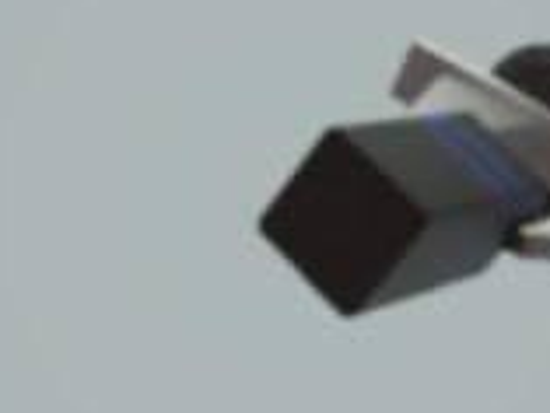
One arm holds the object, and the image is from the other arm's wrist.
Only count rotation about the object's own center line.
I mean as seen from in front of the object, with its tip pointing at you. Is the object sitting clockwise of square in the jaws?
yes

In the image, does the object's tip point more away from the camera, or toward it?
toward
